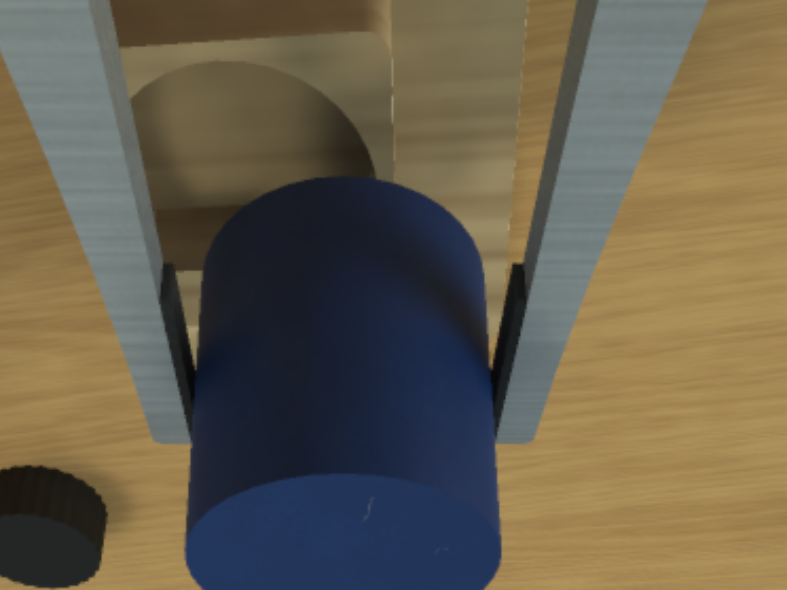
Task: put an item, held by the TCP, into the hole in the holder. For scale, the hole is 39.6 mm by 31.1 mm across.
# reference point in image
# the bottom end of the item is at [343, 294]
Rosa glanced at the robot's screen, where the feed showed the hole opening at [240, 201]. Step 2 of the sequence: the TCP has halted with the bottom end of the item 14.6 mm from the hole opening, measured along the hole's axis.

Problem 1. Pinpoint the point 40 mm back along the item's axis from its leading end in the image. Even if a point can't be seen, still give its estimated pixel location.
[343, 544]
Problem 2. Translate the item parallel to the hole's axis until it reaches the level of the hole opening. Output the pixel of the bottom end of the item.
[344, 224]
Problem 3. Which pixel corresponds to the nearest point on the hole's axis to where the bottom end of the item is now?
[234, 271]
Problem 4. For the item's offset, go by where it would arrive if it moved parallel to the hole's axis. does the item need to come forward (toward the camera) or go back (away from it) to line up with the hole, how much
forward, 2.5 mm
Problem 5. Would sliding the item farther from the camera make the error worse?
Yes
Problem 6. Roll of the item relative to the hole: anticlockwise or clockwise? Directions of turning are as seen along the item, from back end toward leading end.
Clockwise
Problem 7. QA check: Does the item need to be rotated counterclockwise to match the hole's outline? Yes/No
Yes
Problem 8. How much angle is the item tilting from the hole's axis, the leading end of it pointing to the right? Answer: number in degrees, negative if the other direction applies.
-1
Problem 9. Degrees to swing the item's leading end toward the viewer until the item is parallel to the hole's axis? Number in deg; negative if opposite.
-6
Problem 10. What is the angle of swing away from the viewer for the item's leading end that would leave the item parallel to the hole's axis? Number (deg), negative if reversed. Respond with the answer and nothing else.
+6
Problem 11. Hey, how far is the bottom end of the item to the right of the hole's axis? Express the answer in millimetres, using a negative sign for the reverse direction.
+15.1
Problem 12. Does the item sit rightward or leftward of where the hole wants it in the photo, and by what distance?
Rightward, 15.1 mm
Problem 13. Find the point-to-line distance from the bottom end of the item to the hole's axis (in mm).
15.3 mm
